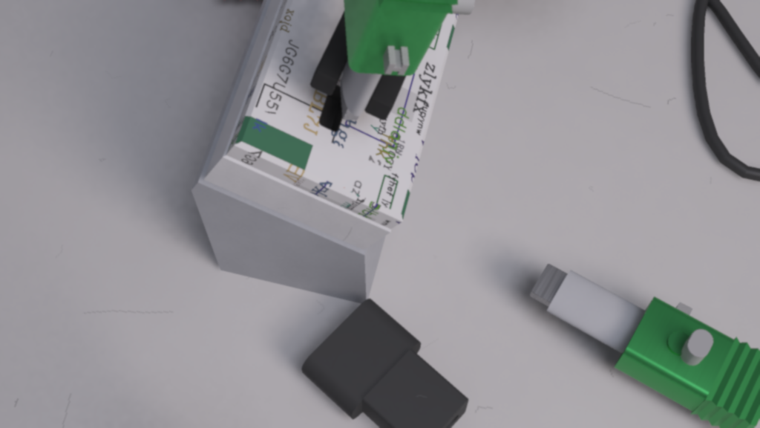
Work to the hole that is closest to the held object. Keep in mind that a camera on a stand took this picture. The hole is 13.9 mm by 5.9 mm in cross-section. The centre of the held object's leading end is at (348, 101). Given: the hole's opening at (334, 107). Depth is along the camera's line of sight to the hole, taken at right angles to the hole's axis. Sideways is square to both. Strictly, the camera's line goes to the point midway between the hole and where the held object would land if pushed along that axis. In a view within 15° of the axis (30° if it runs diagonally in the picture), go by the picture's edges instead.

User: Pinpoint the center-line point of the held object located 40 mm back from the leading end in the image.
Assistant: (385, 21)
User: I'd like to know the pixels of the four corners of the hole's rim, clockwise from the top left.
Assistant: (331, 83), (349, 92), (337, 132), (318, 123)
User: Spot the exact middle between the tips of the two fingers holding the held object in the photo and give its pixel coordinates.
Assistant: (350, 97)
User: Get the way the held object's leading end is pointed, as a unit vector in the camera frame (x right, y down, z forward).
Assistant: [-0.25, 0.38, 0.89]
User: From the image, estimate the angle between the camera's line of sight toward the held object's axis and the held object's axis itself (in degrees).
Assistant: 32°
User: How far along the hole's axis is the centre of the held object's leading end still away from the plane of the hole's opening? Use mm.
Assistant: 10 mm
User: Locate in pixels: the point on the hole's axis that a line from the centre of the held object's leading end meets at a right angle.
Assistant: (349, 93)
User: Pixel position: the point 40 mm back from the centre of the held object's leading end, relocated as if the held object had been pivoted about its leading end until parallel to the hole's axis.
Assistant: (415, 35)
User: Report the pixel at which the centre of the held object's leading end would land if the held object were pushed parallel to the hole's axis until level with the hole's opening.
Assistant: (333, 115)
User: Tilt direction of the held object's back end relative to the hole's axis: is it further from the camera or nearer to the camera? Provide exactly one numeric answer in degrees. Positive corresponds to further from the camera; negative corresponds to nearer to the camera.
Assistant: -4
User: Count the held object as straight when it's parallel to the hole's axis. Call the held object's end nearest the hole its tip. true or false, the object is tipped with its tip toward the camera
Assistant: false
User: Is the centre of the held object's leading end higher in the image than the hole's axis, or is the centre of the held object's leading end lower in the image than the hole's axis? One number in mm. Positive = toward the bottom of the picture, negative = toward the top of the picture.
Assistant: 1
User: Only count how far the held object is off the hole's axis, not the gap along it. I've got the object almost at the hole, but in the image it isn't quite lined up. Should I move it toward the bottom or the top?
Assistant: top
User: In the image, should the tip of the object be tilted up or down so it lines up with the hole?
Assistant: up
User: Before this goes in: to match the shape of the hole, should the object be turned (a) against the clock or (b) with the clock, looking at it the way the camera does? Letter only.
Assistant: b
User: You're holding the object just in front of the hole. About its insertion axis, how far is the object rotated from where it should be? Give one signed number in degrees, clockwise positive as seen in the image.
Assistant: -19°
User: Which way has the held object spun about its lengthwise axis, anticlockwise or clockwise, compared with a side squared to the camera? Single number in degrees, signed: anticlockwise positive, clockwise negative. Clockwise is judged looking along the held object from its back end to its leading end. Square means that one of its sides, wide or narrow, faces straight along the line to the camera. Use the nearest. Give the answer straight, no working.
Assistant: 25
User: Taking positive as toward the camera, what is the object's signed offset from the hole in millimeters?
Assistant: +2 mm
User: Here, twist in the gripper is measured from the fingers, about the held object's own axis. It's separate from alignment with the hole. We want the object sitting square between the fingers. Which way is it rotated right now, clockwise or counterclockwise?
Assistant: Right now it's rotated counterclockwise, by 25°.
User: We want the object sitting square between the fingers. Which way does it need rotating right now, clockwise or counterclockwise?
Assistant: It needs rotating clockwise, by 25°.
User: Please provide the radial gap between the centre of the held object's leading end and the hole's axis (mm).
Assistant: 3 mm
